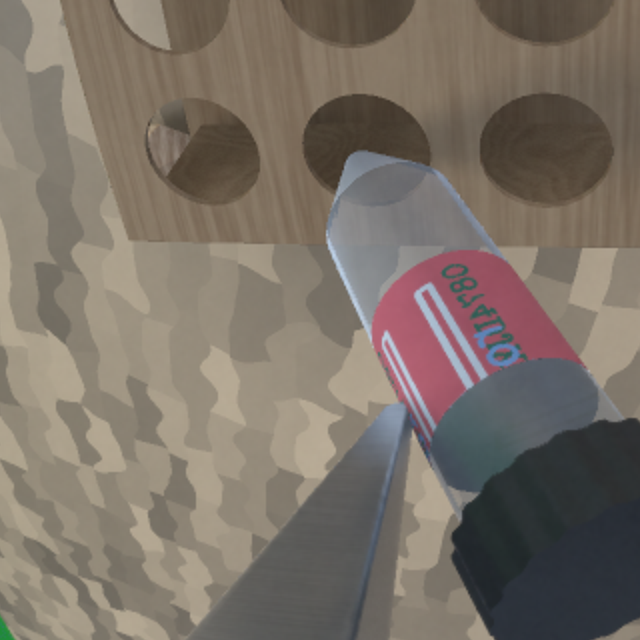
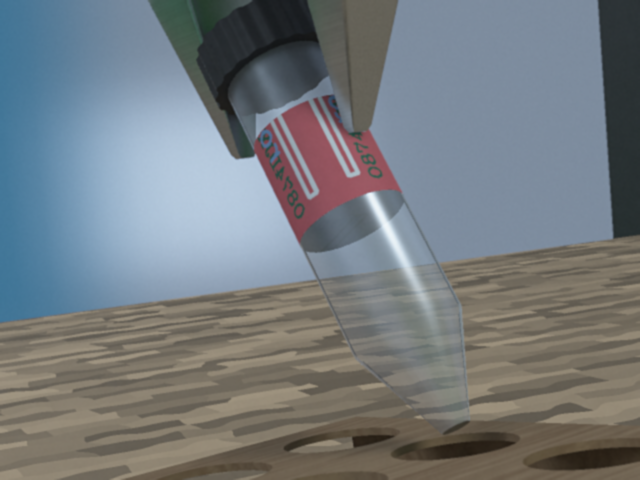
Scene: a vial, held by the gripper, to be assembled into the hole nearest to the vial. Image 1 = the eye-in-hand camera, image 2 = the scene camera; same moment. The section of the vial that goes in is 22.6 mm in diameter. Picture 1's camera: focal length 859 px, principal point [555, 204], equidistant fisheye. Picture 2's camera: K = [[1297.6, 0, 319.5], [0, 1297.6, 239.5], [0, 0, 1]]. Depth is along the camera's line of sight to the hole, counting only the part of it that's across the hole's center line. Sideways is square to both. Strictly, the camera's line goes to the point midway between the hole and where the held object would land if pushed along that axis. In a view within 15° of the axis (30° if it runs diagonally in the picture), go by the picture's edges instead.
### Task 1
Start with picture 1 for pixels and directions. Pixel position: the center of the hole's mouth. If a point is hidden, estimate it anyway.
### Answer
[365, 152]
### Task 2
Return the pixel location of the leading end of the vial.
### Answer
[360, 164]
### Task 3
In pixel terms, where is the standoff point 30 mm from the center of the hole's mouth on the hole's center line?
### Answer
[329, 253]
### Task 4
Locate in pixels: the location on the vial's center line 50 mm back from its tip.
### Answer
[461, 339]
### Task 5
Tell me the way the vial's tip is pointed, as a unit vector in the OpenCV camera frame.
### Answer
[-0.45, -0.51, 0.74]
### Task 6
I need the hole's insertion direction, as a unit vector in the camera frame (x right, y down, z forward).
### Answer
[0.01, -0.57, 0.82]
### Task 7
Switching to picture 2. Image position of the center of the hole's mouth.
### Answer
[455, 445]
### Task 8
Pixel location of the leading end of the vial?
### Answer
[456, 427]
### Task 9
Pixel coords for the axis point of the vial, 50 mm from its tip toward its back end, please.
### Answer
[342, 201]
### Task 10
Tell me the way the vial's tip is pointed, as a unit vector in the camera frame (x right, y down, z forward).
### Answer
[0.41, 0.84, -0.34]
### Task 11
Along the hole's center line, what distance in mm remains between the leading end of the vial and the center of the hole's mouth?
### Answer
3 mm
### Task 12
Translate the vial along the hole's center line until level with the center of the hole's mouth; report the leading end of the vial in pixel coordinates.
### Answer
[458, 445]
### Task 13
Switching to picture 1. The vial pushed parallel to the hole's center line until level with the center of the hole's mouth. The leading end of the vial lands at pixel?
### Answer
[363, 154]
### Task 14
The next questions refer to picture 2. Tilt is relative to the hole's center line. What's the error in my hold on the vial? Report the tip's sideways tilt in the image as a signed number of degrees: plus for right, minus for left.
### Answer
18°
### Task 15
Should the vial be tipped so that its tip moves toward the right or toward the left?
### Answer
Its tip should move toward the left.
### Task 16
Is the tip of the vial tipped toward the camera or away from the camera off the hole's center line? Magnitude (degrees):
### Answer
Toward, 20°
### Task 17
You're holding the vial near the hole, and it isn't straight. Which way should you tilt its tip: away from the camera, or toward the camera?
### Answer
away
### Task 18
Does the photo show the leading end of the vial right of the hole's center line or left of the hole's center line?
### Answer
Right
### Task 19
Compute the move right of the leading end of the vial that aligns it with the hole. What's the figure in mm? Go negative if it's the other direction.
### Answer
-1
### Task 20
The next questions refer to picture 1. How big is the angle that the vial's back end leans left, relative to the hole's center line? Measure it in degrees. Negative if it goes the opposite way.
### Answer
-24
